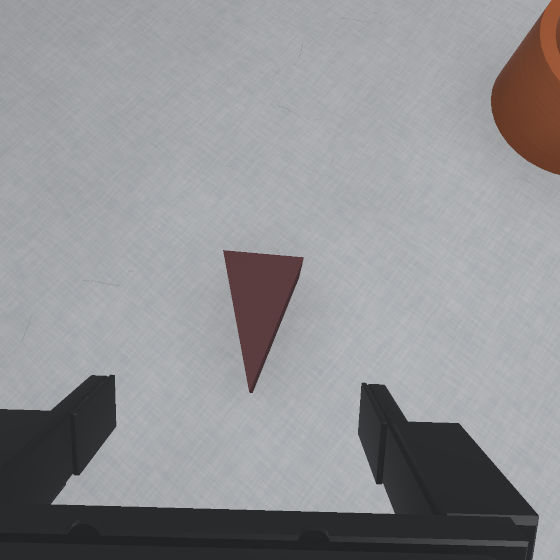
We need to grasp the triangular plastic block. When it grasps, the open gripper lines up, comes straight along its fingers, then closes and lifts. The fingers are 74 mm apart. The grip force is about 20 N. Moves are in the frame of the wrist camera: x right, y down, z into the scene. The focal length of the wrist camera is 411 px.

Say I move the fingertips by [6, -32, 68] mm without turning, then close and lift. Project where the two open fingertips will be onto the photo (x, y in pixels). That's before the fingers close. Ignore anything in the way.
[186, 289] and [343, 294]

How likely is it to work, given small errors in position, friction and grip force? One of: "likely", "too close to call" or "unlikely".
likely
